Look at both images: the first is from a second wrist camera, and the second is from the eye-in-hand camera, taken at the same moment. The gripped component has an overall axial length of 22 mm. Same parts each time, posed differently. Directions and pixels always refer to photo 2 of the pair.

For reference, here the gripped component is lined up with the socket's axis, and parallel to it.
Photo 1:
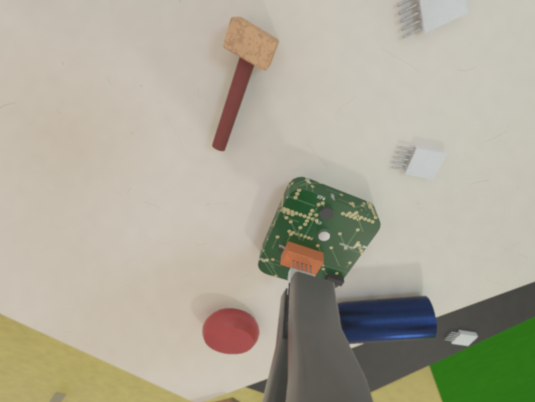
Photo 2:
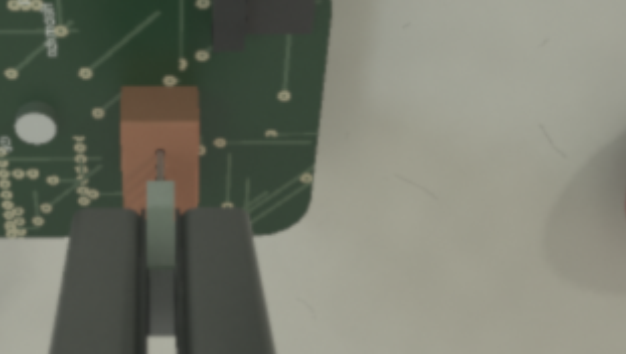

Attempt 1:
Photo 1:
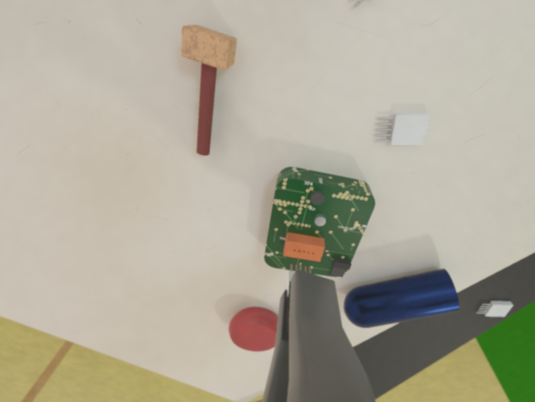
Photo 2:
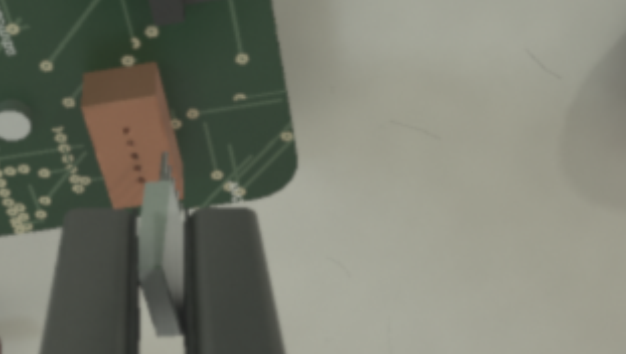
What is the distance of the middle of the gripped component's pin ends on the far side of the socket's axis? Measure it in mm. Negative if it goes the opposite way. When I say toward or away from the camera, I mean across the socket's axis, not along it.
-1
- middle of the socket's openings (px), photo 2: [134, 156]
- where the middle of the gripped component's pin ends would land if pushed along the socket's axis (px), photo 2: [171, 153]

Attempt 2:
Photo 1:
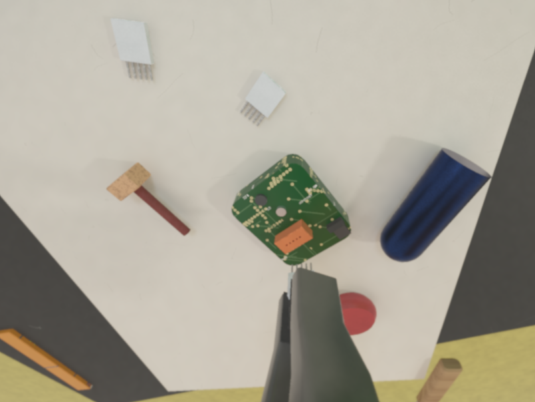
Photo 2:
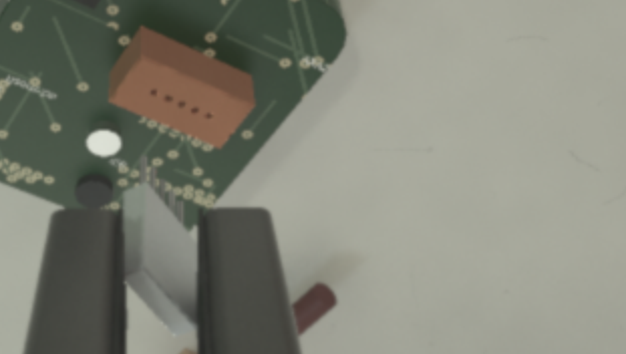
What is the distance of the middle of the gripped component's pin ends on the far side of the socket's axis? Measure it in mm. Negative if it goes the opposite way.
-4
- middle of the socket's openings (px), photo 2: [181, 105]
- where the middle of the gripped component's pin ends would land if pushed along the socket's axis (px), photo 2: [161, 85]
